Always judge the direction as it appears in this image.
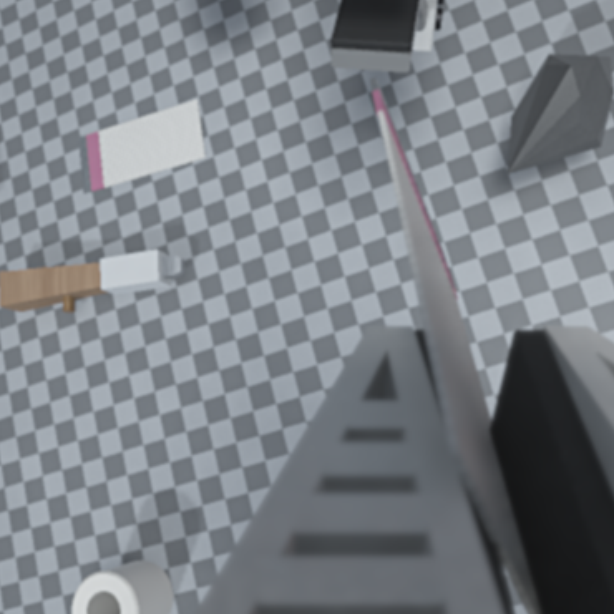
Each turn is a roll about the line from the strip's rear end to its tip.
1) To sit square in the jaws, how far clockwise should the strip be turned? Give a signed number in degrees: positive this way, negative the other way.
25
